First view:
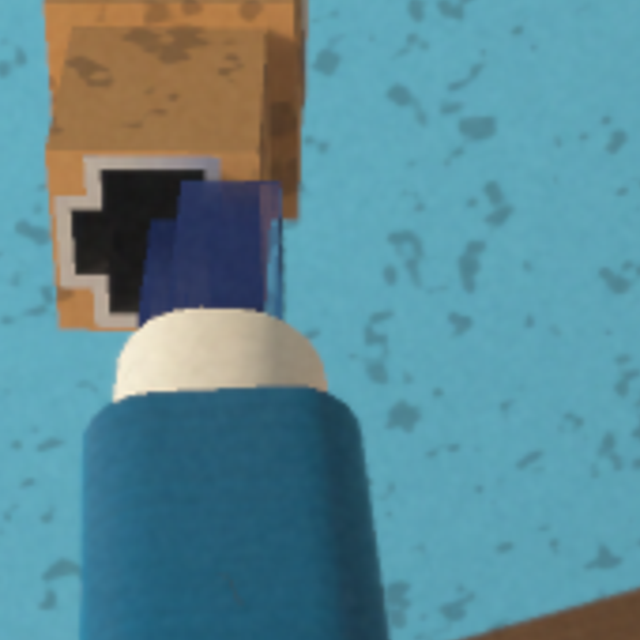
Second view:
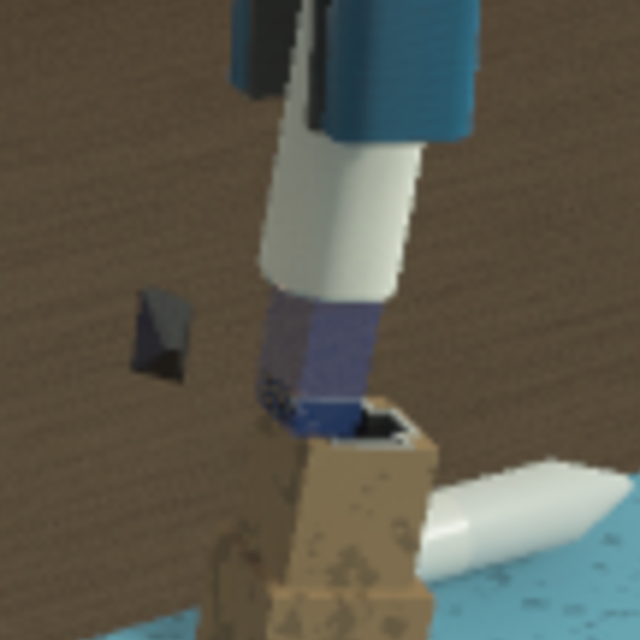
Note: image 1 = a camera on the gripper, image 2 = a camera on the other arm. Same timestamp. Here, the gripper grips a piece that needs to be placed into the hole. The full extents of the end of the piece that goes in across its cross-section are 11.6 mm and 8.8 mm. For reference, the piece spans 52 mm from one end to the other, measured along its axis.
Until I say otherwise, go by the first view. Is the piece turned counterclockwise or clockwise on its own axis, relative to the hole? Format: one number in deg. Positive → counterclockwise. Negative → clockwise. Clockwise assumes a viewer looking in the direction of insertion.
0.0
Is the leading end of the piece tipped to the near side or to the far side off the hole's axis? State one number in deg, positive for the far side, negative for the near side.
0.0
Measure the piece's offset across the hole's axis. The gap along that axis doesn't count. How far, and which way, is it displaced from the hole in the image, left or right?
5.3 mm right
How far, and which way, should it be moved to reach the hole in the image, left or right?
5.3 mm left
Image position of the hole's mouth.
(156, 243)
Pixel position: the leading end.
(234, 250)
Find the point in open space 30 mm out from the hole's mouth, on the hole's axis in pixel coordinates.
(113, 569)
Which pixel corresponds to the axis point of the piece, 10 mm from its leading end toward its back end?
(226, 345)
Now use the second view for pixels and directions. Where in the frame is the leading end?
(300, 417)
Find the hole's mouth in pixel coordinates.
(349, 421)
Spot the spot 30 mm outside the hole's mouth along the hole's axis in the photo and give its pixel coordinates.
(400, 144)
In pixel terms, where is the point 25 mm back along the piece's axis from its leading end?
(342, 187)
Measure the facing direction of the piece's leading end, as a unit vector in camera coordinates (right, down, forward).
[-0.10, 0.92, 0.39]
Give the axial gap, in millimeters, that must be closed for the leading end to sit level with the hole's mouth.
0.2 mm
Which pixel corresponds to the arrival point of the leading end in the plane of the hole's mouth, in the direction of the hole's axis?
(300, 419)
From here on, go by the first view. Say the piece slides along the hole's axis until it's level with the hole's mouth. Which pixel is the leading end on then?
(234, 248)
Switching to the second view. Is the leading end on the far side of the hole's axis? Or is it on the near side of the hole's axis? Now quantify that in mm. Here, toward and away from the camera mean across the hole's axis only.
Near side, 1.9 mm
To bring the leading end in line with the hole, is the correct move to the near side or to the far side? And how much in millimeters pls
Far side, 1.9 mm
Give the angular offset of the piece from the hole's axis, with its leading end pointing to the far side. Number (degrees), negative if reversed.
0.0
